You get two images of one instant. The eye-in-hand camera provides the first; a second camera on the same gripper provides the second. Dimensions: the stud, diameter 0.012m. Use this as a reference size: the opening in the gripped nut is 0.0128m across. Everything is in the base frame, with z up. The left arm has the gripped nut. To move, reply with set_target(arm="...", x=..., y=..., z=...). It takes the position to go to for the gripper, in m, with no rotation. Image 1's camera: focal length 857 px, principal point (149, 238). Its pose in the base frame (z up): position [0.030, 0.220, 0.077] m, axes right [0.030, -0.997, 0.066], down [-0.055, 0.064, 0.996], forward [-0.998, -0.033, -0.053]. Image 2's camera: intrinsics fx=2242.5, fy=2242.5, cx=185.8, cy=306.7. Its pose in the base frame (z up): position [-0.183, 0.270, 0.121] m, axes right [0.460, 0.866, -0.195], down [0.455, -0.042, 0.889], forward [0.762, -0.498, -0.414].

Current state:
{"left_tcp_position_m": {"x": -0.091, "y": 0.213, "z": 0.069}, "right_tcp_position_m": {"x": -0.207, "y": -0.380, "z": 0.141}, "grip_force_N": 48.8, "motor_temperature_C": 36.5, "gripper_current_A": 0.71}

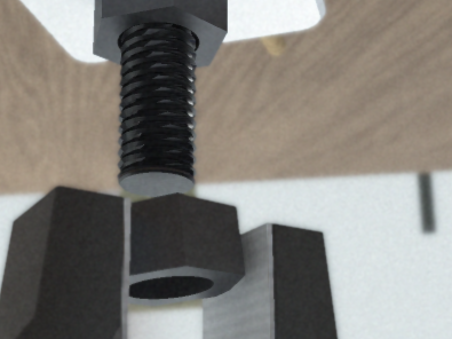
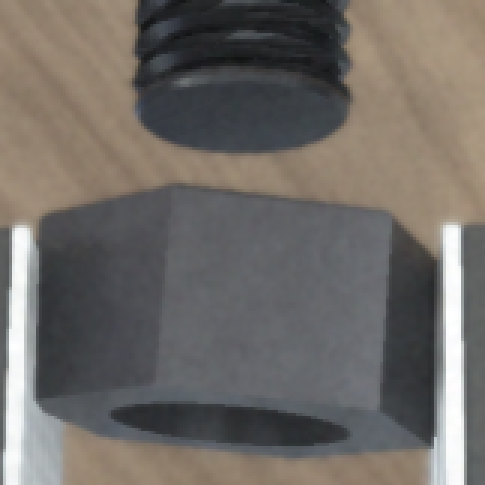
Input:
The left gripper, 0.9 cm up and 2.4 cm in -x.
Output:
set_target(arm="left", x=-0.115, y=0.213, z=0.078)
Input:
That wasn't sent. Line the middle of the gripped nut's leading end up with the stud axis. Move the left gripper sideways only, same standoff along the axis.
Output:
set_target(arm="left", x=-0.093, y=0.214, z=0.069)
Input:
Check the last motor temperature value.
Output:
36.5 C
